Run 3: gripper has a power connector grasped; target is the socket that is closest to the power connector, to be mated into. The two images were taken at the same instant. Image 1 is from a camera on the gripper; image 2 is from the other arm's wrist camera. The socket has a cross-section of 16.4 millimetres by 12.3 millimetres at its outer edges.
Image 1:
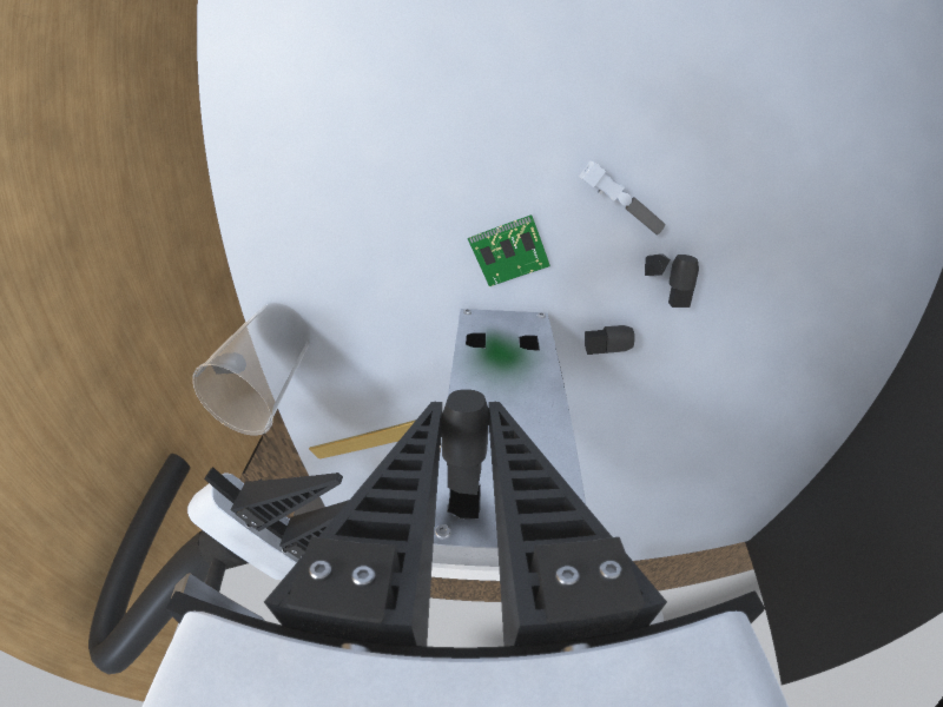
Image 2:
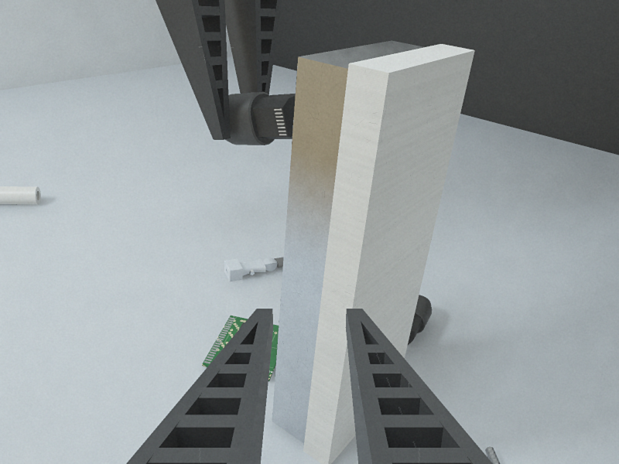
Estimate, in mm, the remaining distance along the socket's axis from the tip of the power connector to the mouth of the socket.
9 mm

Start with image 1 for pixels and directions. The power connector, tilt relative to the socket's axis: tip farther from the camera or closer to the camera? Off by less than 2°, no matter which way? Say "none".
closer

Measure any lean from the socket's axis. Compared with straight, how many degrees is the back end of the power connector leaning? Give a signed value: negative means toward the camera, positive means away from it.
+15°

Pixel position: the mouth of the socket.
(464, 500)

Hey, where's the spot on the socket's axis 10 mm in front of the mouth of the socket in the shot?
(464, 487)

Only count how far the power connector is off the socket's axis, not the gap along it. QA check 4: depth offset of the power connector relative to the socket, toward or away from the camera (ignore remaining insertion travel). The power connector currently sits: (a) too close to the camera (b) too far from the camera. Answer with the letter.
b

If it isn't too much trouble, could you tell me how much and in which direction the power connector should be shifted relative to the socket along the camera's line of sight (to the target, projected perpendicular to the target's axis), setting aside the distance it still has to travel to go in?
4 mm toward the camera

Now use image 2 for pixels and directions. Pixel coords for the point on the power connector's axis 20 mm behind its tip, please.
(255, 119)

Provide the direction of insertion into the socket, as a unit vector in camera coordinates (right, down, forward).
[0.80, 0.35, -0.49]

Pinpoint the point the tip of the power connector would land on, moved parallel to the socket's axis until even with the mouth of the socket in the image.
(312, 123)

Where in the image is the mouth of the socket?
(314, 111)

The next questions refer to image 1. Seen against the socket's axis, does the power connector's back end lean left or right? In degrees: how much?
0°

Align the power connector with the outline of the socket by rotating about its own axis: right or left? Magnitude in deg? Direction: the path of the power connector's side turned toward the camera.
4° right

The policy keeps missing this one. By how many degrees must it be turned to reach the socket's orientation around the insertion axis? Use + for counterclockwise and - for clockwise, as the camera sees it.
4°

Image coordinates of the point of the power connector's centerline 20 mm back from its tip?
(465, 440)

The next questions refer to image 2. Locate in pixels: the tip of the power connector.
(294, 117)

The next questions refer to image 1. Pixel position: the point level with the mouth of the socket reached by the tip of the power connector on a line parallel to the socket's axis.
(464, 491)

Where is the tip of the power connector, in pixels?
(464, 480)

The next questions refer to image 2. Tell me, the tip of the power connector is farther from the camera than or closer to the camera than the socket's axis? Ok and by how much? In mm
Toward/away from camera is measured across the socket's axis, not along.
1 mm farther
